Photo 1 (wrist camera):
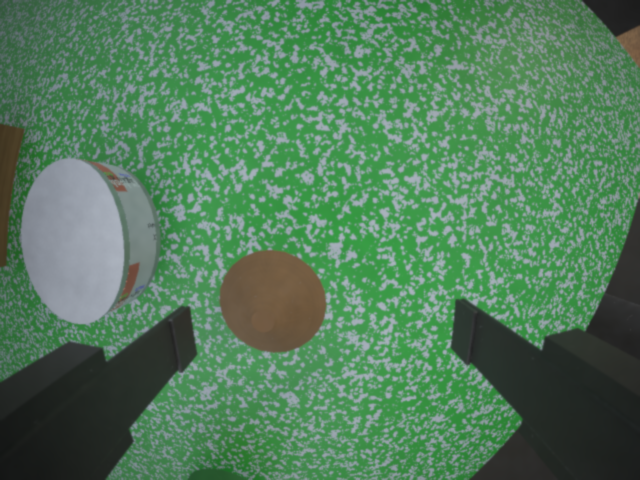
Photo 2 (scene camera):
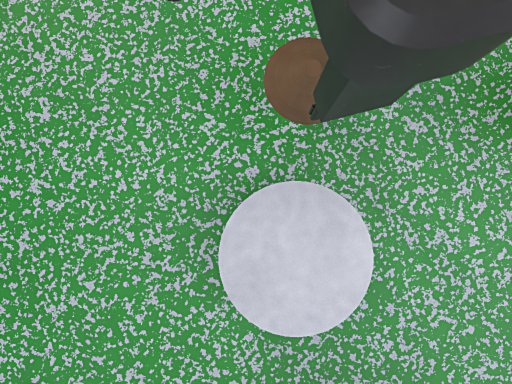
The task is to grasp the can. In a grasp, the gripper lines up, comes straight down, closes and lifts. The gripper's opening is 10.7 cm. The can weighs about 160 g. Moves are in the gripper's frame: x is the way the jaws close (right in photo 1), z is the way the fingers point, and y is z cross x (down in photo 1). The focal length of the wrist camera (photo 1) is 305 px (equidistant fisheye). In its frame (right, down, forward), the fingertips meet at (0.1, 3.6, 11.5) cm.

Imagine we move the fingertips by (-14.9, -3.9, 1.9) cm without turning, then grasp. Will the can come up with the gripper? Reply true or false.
false

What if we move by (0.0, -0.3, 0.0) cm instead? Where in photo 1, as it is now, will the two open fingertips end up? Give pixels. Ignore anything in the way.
(193, 324) and (453, 317)

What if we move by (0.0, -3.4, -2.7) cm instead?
(149, 260) and (493, 251)

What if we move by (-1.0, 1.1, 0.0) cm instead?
(177, 351) and (428, 349)

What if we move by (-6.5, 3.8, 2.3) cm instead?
(123, 367) and (302, 382)

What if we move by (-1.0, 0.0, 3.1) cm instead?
(198, 307) and (409, 303)

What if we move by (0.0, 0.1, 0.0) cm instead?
(194, 333) and (452, 326)
